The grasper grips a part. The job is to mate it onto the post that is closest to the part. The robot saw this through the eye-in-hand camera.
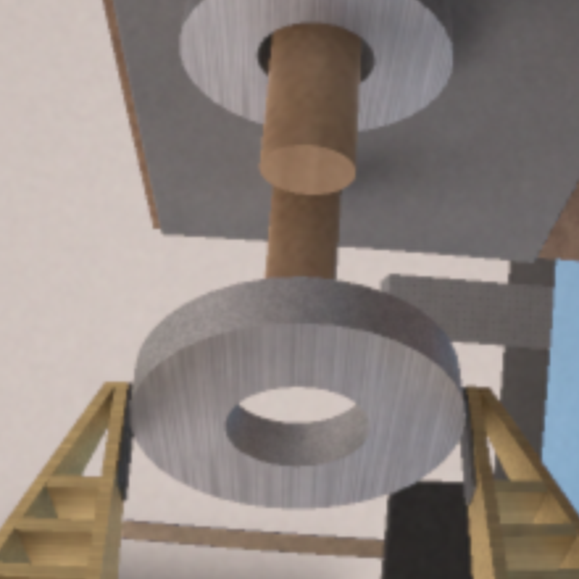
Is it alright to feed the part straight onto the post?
Not yet. Swing the part's tail end 3 degrees left and 17 degrees away from the camera, pivoting on its leading end. Then slide it straight on.
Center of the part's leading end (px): [297, 384]
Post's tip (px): [307, 170]
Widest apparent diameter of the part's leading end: 324 px
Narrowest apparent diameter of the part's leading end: 190 px
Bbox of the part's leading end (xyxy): [135, 276, 459, 466]
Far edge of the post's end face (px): [306, 194]
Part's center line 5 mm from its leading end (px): [297, 411]
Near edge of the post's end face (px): [309, 145]
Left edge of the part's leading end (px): [135, 379]
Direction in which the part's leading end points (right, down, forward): [0.00, -0.80, 0.60]
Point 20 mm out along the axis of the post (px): [299, 278]
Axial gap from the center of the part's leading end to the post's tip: 38.1 mm
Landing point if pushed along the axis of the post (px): [312, 166]
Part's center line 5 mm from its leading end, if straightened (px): [295, 415]
